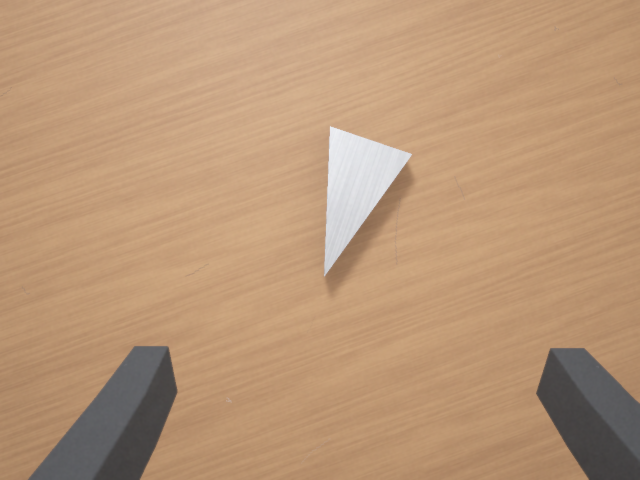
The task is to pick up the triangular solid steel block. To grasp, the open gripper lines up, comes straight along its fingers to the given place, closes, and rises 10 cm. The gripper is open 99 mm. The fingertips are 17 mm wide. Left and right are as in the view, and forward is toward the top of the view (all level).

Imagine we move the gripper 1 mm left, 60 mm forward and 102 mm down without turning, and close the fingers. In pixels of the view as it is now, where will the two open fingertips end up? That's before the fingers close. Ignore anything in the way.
(242, 203) and (434, 204)

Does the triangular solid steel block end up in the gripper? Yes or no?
No
